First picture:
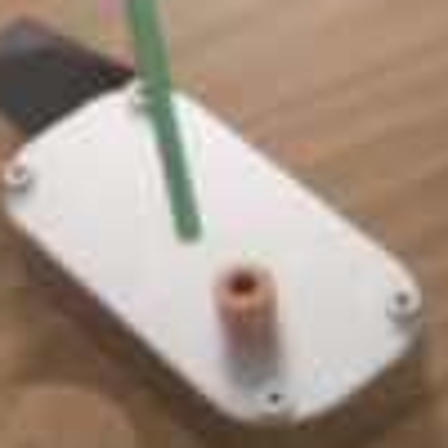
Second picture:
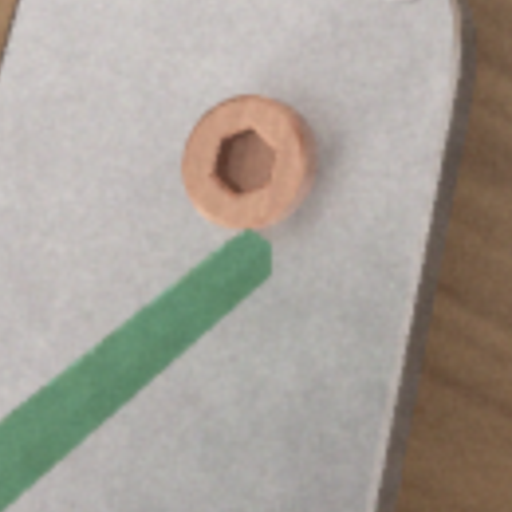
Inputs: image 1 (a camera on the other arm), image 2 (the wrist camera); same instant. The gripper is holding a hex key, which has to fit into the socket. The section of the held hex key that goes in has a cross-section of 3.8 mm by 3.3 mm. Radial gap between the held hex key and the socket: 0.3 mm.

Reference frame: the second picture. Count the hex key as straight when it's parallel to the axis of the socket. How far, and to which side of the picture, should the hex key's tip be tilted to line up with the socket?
12° to the left

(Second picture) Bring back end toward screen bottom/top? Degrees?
Toward screen top, 17°

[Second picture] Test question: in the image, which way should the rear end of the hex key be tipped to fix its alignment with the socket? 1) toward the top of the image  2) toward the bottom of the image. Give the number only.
1

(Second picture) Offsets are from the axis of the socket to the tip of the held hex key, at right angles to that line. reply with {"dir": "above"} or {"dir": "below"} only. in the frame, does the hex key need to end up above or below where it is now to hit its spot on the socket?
{"dir": "above"}

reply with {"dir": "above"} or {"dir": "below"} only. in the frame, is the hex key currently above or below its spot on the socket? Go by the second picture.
{"dir": "below"}

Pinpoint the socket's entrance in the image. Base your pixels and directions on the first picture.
(243, 284)

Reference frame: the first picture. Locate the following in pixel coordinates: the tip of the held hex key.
(190, 239)

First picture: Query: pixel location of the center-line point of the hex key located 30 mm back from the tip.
(145, 38)

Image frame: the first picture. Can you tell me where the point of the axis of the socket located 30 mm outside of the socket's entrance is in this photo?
(217, 132)

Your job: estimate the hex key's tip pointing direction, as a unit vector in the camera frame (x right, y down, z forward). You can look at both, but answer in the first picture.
[0.18, 0.92, 0.35]

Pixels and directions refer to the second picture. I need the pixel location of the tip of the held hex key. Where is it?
(250, 256)

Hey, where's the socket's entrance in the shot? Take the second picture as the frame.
(242, 160)

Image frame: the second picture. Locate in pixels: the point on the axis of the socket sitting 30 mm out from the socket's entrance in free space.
(136, 147)

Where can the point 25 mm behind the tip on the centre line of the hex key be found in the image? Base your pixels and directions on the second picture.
(51, 423)

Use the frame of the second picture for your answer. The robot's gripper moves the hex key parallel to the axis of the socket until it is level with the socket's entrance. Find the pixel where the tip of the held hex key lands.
(273, 254)

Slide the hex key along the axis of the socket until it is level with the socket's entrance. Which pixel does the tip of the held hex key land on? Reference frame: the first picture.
(198, 277)

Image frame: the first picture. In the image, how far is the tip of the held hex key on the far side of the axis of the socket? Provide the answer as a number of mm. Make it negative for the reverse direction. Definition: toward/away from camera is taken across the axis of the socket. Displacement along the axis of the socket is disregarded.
2.8

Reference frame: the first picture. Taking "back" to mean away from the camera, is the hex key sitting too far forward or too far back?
too far back
